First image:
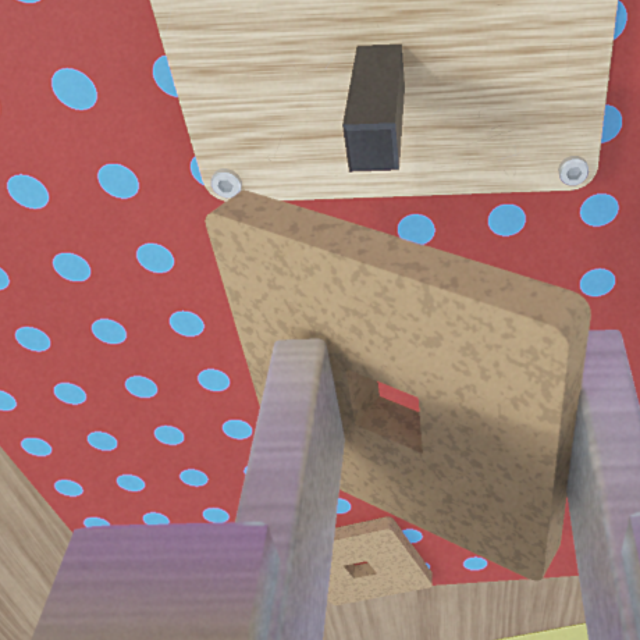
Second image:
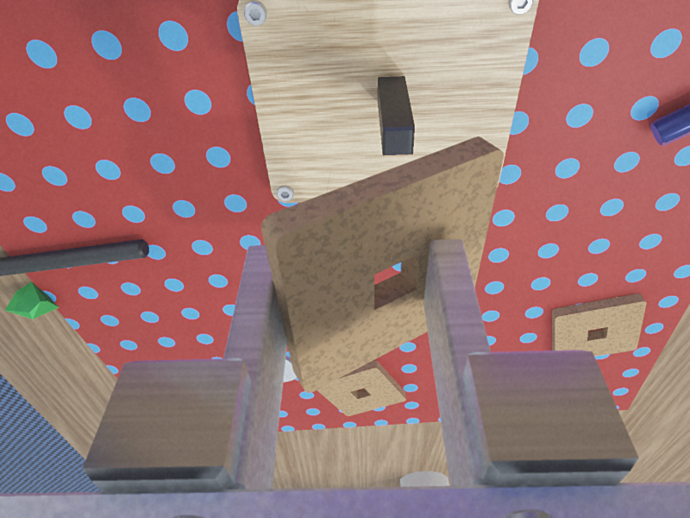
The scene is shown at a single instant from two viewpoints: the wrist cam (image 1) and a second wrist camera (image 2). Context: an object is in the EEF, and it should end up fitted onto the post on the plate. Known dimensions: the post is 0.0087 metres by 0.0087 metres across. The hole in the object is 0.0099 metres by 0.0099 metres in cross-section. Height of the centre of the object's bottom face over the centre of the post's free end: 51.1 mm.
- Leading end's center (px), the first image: (409, 382)
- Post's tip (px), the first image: (371, 150)
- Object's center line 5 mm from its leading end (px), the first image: (387, 408)
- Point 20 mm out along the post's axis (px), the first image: (363, 217)
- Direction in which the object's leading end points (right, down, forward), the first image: [0.50, -0.62, 0.60]
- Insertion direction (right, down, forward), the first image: [0.00, -0.71, 0.71]
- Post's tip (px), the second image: (398, 142)
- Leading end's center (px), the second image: (380, 264)
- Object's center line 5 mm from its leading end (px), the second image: (394, 280)
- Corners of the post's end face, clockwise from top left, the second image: (385, 131), (412, 130), (411, 153), (385, 154)
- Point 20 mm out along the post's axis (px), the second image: (404, 185)
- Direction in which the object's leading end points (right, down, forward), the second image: [-0.50, -0.60, 0.62]
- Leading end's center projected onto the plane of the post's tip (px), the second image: (371, 132)
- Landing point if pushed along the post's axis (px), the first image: (417, 167)

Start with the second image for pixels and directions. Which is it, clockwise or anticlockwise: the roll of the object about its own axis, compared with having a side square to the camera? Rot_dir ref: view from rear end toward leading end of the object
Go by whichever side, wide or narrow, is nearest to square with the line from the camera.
Clockwise

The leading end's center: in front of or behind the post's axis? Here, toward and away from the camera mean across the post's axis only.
In front

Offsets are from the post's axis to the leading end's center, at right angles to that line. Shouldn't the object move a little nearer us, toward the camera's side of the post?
No

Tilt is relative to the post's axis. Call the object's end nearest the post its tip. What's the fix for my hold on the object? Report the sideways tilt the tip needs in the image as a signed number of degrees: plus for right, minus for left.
30°

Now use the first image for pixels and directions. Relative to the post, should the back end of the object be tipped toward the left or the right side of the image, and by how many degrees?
Toward the right side, 30 degrees

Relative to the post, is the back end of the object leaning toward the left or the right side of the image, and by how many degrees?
Toward the left side, 30 degrees

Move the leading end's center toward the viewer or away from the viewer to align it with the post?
Toward

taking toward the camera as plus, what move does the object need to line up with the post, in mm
+2 mm
